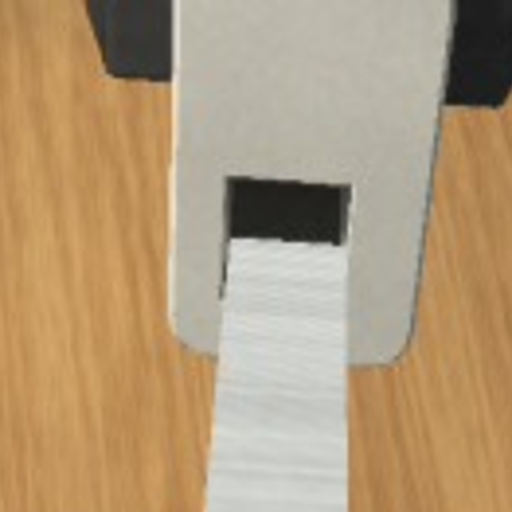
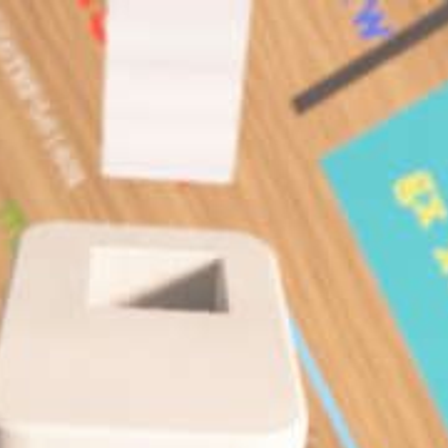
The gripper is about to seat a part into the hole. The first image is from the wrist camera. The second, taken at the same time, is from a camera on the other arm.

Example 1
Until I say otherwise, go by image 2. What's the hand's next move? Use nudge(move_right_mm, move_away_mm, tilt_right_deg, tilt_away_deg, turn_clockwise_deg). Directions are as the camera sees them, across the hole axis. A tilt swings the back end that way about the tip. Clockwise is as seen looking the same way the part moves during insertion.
nudge(0.0, -0.2, 0, 0, 0)
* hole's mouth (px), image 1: (285, 245)
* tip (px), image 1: (283, 296)
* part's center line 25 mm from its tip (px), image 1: (276, 465)
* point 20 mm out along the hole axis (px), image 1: (280, 364)
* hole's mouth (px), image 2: (158, 279)
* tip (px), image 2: (166, 158)
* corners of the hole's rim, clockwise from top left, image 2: (95, 248), (220, 255), (226, 312), (90, 305)
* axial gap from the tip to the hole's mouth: 8.8 mm
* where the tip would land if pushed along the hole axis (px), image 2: (158, 278)
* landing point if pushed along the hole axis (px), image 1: (285, 247)
